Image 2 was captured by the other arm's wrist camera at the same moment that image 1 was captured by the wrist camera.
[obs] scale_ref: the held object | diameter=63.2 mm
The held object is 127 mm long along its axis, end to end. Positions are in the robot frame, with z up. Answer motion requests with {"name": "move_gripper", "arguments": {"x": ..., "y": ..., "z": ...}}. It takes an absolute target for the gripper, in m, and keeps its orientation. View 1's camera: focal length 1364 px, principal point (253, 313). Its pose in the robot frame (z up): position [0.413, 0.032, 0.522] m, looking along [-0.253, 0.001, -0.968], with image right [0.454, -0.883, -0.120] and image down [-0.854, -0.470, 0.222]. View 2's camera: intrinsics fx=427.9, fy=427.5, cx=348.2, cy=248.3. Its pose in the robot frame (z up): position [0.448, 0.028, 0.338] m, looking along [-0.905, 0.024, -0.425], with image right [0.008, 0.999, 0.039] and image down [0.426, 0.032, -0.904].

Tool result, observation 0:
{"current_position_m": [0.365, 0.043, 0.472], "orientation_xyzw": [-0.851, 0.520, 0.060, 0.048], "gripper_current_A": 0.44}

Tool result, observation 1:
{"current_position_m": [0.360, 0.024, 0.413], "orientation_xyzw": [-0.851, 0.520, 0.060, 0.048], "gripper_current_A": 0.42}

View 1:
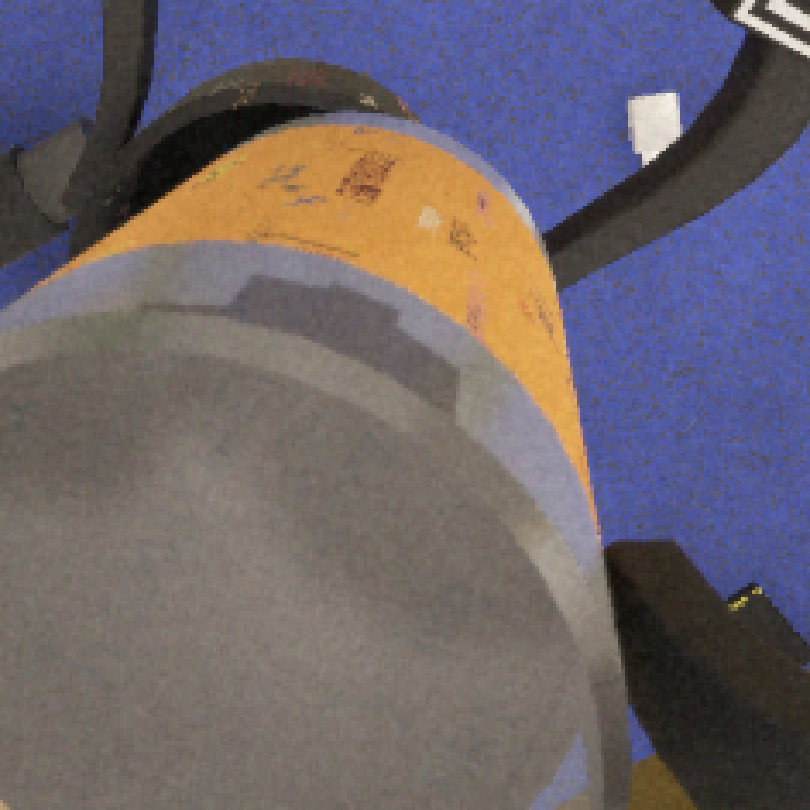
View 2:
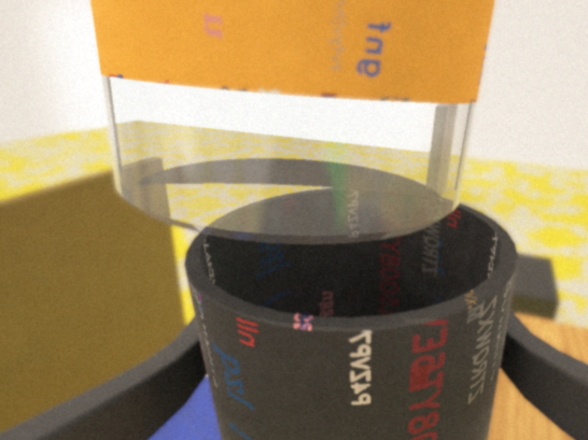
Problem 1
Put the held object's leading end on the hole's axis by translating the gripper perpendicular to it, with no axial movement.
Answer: {"name": "move_gripper", "arguments": {"x": 0.353, "y": 0.035, "z": 0.414}}
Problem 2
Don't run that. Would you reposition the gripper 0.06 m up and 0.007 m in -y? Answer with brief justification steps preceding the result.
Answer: Now at [0.360, 0.024, 0.413]
Move by [0.000, -0.007, 0.060]
x: 0.360 + 0.000 = 0.360
y: 0.024 - 0.007 = 0.017
z: 0.413 + 0.060 = 0.473
So: {"name": "move_gripper", "arguments": {"x": 0.360, "y": 0.017, "z": 0.473}}
